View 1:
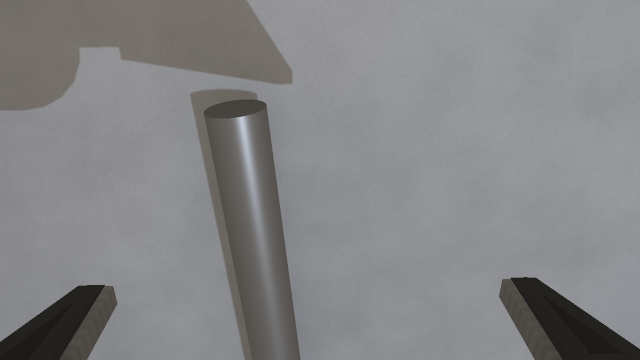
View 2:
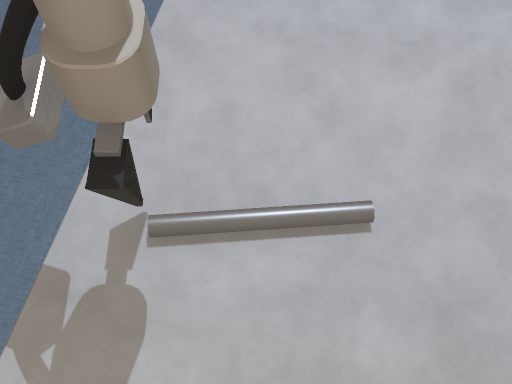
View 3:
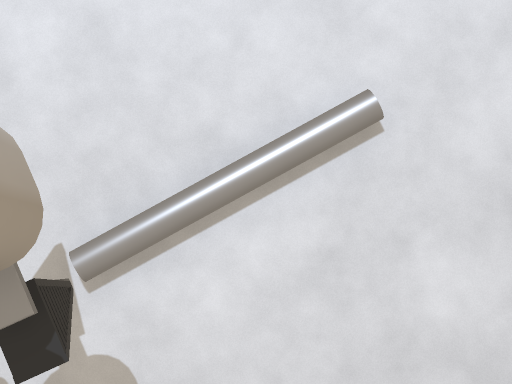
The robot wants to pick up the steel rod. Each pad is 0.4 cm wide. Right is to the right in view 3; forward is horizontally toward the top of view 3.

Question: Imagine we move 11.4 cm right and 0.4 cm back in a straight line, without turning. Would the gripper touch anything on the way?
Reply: No.
